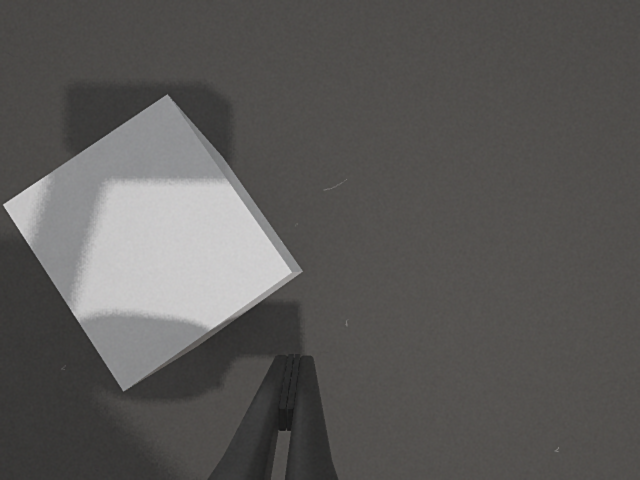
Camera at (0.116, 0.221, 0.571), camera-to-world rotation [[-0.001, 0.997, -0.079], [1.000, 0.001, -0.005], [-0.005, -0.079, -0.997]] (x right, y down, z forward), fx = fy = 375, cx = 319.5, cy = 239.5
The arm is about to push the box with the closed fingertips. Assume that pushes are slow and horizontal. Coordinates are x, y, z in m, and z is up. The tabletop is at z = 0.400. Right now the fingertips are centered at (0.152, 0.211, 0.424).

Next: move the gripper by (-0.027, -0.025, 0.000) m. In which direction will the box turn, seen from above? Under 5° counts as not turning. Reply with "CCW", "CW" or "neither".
neither

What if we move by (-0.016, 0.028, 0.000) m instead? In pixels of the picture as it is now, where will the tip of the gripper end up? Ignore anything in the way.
(367, 321)

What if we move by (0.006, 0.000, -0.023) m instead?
(298, 365)
